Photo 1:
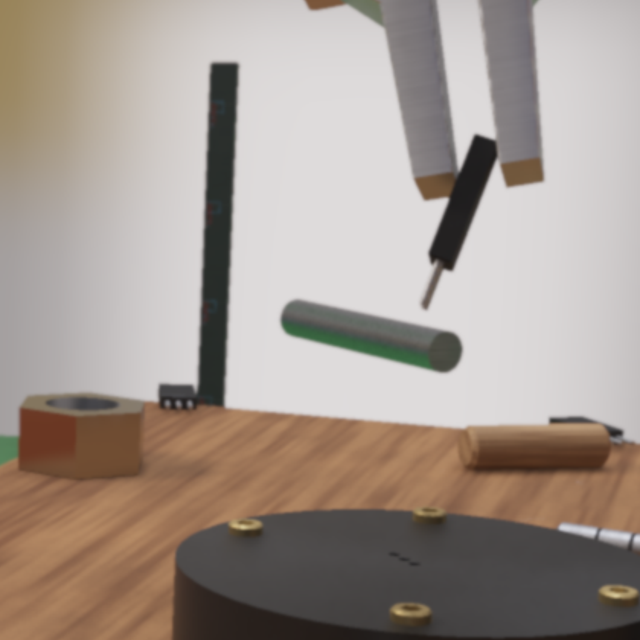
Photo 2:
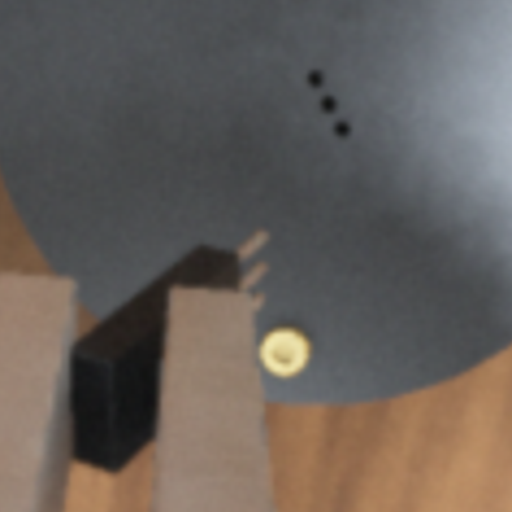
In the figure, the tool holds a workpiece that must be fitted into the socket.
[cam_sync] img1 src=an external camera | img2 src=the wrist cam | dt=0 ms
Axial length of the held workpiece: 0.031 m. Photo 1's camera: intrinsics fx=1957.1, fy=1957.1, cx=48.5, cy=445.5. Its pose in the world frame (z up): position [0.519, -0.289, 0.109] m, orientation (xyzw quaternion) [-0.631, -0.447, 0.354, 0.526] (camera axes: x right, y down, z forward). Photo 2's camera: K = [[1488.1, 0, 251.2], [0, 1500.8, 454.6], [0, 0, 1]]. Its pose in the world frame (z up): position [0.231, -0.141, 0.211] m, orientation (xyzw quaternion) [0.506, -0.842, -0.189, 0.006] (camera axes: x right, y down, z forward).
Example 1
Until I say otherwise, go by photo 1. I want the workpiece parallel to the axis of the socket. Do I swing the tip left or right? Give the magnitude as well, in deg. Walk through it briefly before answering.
Tip at [423, 306]
30 mm back along its center line: [484, 150]
If it were straight, that would be at [433, 137]
The difference has a component of 51.8 px right
At about 5.74 px/mm, that's 51.8 / 5.74 = 9.0 mm
Its tail end leans asin(9.0 / 30) = 17° that way, so its tip points left
Answer: right, 17°
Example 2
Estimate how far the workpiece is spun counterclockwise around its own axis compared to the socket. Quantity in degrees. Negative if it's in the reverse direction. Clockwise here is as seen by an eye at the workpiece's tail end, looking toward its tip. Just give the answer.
-37
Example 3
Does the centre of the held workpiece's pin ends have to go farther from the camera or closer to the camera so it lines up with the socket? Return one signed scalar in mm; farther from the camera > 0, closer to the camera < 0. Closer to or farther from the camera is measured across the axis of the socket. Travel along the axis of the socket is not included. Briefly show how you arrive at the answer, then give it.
Tip at [423, 306], socket at [404, 559]
Gap along the axis ≈ 43.8 mm
Pushed straight in, it lands at [408, 544]
Its miss has a component of 15.2 px farther from the camera
Scale that way ≈ 1.33 px/mm
Offset = 15.2 / 1.33 = 11.4 mm
Answer: -11.4
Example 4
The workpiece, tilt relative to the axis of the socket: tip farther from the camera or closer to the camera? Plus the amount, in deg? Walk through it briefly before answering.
If it were straight, the workpiece would be seen about 83° from end-on
It's seen about 97° from end-on
Its tail end leans 97 - 83 = 14° farther from the camera, so its tip points closer to the camera
Answer: closer, 14°
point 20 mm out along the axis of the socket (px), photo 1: [411, 448]
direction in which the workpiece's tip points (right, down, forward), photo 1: [-0.36, 0.93, 0.02]
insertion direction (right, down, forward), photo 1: [-0.02, 0.98, 0.20]
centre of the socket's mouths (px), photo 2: [328, 104]
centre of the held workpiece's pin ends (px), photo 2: [260, 267]
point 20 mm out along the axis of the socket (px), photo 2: [305, 123]
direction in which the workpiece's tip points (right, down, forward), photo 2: [0.47, -0.49, 0.73]
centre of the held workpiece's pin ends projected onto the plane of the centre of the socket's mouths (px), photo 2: [320, 195]
